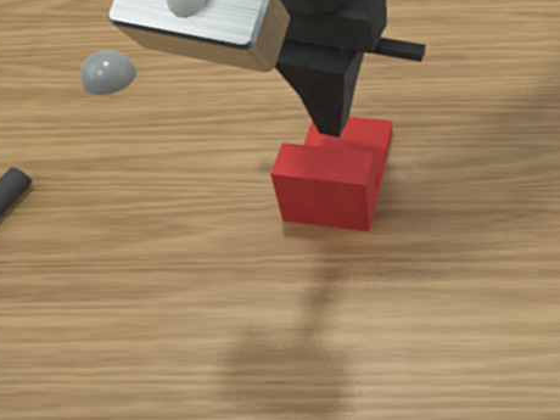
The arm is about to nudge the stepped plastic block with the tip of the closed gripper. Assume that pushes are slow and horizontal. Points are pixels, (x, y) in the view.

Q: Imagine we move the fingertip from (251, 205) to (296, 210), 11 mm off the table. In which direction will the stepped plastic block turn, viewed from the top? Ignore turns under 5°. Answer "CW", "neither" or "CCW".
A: CCW
